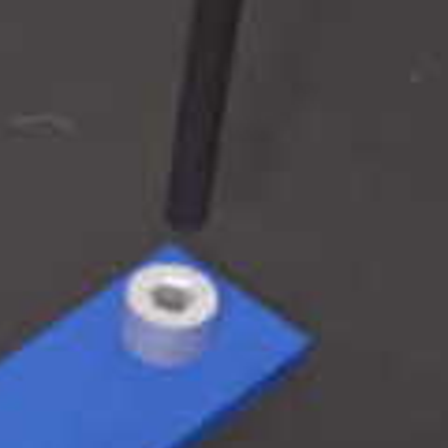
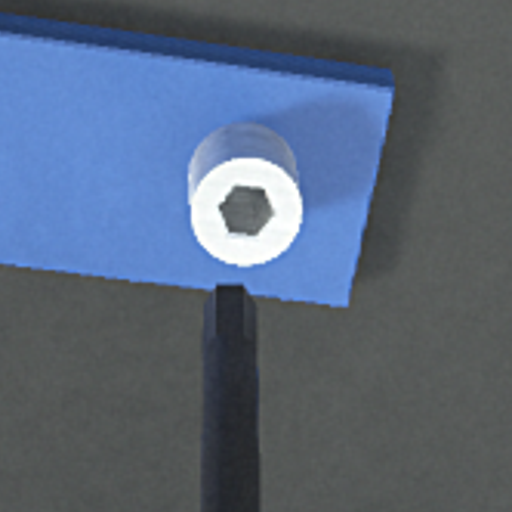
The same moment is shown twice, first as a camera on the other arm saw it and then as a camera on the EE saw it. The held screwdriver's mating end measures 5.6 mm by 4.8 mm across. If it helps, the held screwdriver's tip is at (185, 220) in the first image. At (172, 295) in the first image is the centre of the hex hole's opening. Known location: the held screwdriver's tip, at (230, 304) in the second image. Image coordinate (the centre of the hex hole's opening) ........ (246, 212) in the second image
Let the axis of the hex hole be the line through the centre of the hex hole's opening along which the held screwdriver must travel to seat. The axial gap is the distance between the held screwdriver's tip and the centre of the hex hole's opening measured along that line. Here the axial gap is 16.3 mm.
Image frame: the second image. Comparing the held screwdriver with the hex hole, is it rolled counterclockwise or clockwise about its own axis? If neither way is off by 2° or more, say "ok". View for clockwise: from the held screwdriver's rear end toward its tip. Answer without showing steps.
counterclockwise
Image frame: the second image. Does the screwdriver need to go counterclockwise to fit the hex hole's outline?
No
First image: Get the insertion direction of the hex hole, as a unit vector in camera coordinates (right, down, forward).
[-0.02, 0.68, 0.74]
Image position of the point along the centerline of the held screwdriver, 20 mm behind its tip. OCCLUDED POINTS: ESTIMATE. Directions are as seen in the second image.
(230, 415)
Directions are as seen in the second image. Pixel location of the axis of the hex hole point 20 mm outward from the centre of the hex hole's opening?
(256, 316)
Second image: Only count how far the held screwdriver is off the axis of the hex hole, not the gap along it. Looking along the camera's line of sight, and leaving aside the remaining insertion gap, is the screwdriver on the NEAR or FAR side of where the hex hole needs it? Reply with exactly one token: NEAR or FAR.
FAR
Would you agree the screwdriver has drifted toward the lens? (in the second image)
No
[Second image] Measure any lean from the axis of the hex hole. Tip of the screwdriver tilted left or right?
Right
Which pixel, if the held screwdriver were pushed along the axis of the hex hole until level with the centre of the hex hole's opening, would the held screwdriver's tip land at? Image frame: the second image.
(222, 221)
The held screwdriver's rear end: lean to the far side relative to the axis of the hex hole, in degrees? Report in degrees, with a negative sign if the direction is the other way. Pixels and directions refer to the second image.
-1
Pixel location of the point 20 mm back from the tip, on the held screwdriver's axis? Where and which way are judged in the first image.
(202, 104)
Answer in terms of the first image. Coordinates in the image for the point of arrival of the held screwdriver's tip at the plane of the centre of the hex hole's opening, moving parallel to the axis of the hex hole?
(167, 308)
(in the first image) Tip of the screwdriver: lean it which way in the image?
Left
